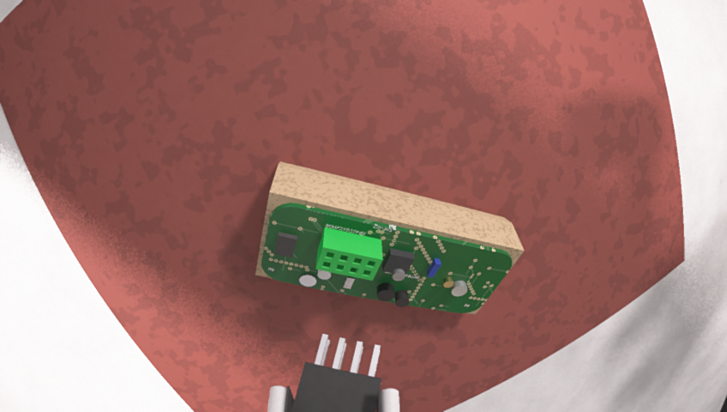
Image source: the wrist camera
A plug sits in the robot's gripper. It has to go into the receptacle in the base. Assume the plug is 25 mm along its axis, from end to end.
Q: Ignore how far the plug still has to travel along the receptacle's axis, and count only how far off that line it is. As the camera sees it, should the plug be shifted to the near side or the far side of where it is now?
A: the far side
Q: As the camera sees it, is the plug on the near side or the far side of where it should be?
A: the near side
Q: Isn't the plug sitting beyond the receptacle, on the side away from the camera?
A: No
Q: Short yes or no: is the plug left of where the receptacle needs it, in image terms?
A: No
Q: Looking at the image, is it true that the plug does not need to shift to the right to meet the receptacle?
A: Yes
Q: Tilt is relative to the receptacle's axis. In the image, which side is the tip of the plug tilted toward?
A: Right
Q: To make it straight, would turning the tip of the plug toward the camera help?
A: No
